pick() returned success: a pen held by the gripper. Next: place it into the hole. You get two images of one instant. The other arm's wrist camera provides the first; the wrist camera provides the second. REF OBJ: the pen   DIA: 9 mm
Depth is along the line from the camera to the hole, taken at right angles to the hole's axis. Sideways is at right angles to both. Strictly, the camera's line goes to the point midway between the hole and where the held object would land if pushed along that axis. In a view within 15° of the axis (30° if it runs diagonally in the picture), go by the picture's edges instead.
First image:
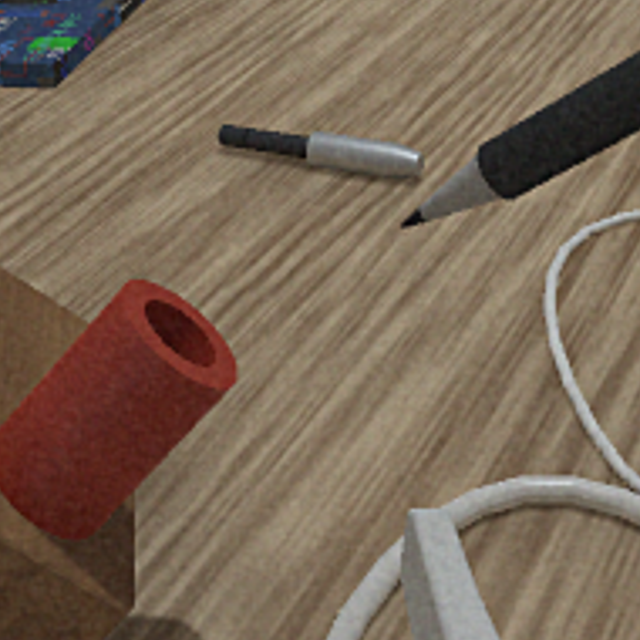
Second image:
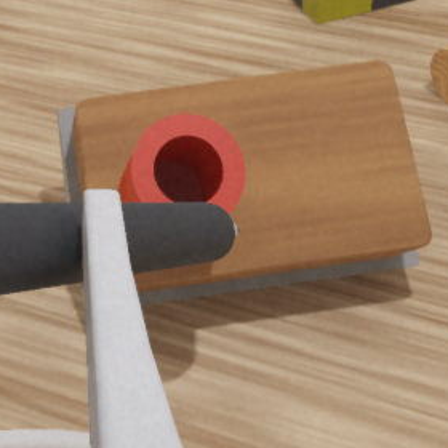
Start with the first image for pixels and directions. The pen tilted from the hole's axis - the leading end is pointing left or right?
left
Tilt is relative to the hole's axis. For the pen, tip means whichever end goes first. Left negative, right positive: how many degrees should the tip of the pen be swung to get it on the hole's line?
13.1°
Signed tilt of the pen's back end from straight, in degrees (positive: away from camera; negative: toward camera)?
-21.5°
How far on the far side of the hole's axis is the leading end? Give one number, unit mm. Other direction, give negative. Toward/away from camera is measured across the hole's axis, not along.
+7.5
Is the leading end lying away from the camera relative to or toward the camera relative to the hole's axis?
away
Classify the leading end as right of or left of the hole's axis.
right
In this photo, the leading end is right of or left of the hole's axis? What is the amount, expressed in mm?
13.7 mm right
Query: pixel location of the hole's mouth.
[180, 332]
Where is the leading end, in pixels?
[403, 226]
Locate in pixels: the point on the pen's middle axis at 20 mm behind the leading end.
[507, 166]
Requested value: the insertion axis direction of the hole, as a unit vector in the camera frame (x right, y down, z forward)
[-0.61, 0.72, 0.35]
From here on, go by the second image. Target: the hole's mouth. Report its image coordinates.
[188, 170]
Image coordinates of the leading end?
[236, 229]
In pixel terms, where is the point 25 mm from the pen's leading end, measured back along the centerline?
[195, 233]
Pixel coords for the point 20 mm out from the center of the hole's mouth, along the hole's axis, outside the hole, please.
[201, 153]
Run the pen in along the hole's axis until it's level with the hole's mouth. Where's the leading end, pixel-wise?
[208, 249]
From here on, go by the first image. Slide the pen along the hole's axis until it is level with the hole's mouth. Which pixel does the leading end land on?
[257, 379]
